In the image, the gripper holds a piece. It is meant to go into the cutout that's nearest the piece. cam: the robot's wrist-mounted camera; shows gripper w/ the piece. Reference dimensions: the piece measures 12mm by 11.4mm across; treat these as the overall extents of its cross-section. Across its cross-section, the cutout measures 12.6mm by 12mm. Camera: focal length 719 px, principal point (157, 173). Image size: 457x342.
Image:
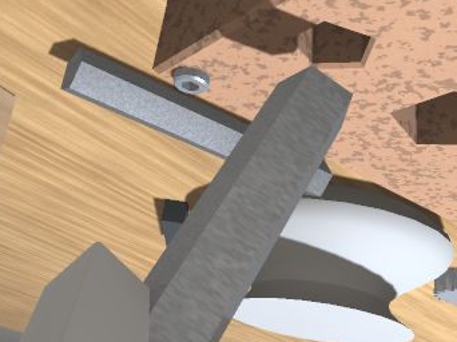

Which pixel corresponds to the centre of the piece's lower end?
(315, 98)
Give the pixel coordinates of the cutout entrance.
(331, 48)
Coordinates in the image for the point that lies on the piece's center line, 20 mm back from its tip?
(259, 188)
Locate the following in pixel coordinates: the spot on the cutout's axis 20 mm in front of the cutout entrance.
(317, 163)
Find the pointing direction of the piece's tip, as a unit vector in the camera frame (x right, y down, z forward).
[0.51, -0.68, 0.53]
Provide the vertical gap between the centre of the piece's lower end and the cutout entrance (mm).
9
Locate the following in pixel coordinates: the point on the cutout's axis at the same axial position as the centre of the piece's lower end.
(324, 101)
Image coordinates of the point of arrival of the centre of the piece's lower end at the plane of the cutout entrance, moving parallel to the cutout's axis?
(322, 45)
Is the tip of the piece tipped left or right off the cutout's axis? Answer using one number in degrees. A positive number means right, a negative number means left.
17.5
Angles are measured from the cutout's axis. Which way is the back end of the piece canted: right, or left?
It's canted left.
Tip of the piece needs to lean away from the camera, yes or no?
No
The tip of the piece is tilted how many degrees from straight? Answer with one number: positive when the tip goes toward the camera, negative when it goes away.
-18.0°
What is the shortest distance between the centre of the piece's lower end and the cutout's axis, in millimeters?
2
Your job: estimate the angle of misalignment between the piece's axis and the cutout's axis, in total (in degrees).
24.9
